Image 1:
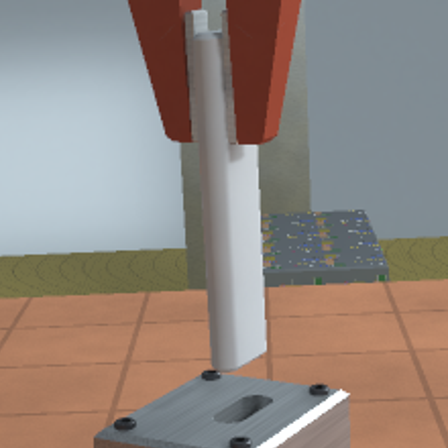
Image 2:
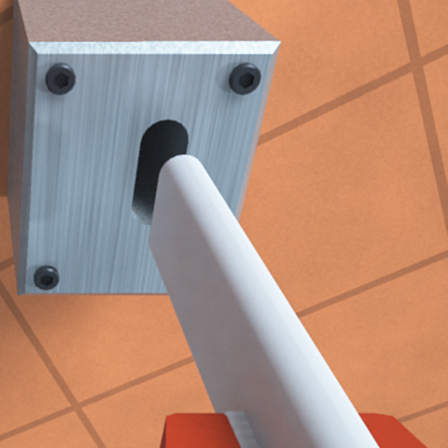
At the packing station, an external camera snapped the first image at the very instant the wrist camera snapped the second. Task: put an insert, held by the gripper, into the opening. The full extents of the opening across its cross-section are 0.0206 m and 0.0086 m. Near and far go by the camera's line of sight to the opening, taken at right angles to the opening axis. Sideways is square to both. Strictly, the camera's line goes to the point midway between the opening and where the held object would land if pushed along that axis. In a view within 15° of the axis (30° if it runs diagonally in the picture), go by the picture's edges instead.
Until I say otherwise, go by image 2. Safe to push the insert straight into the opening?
Yes. It's lined up and straight, so guide it straight in.
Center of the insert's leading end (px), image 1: (239, 362)
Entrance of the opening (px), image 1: (242, 408)
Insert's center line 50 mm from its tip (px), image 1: (228, 154)
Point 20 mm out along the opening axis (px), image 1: (239, 329)
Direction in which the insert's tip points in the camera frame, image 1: [0.05, 0.96, 0.26]
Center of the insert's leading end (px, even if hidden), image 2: (173, 205)
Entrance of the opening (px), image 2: (159, 174)
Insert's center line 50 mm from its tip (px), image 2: (265, 392)
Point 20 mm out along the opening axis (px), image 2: (184, 224)
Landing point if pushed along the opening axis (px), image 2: (159, 177)
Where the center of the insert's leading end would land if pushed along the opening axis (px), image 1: (242, 409)
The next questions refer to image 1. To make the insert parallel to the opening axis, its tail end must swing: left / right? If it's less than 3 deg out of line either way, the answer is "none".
none
